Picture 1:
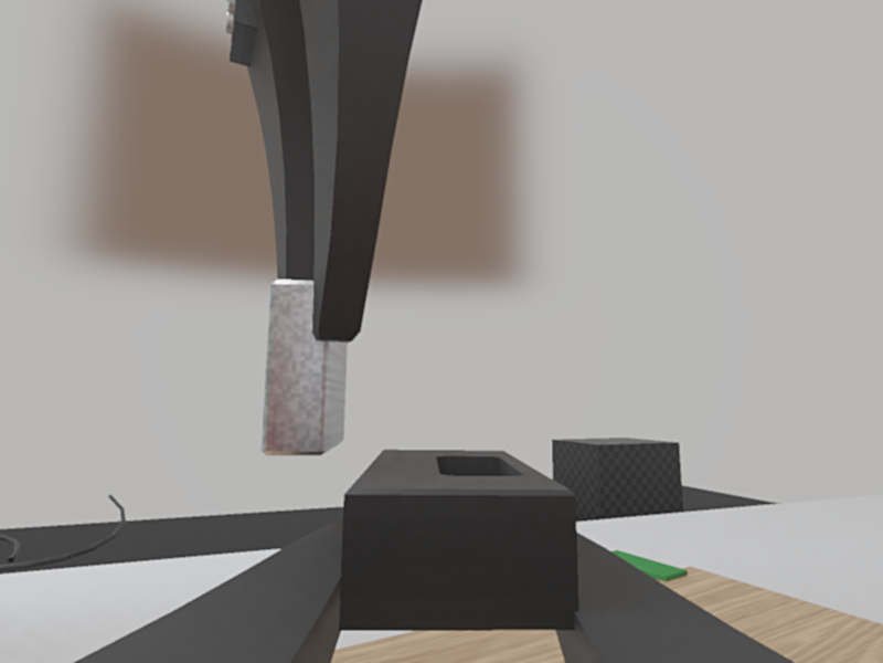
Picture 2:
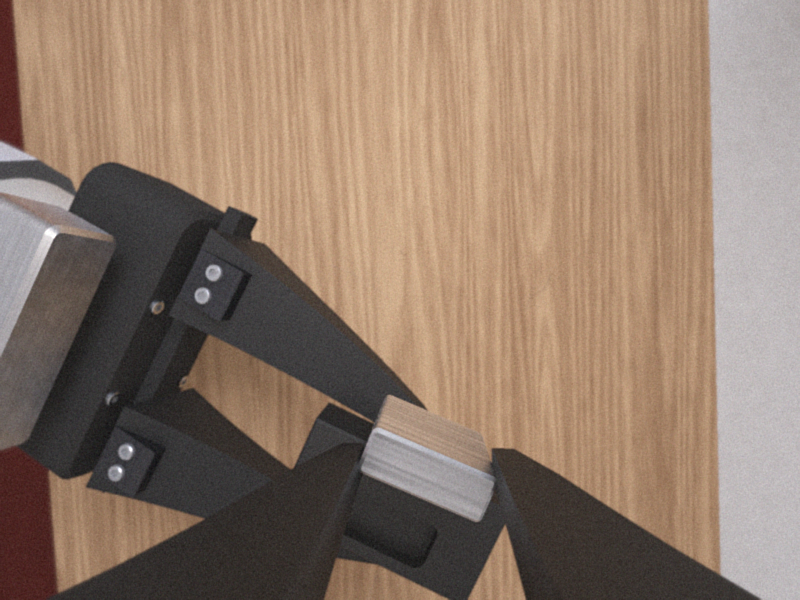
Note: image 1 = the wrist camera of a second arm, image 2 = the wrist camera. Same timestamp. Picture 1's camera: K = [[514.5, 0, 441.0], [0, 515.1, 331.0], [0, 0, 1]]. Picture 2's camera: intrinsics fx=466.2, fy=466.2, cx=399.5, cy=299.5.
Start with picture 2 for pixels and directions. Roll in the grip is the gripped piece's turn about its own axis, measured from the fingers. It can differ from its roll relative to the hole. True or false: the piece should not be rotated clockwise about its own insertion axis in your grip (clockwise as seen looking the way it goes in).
True
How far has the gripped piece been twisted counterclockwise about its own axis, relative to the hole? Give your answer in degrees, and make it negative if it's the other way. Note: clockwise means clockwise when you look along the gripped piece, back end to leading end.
2.4
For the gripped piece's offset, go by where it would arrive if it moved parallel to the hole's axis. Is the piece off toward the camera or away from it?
toward
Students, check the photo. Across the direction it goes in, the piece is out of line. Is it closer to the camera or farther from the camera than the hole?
Closer
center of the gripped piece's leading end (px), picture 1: (307, 448)
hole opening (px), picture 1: (473, 464)
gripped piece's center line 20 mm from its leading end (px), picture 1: (312, 346)
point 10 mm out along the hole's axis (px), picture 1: (474, 412)
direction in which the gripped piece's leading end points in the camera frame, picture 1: [-0.01, 0.99, -0.14]
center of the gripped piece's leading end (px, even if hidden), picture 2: (427, 430)
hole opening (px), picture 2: (379, 525)
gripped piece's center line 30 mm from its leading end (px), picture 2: (427, 475)
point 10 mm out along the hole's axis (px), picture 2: (375, 545)
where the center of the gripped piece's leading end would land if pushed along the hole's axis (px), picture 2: (427, 427)
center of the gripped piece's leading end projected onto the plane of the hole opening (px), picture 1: (307, 463)
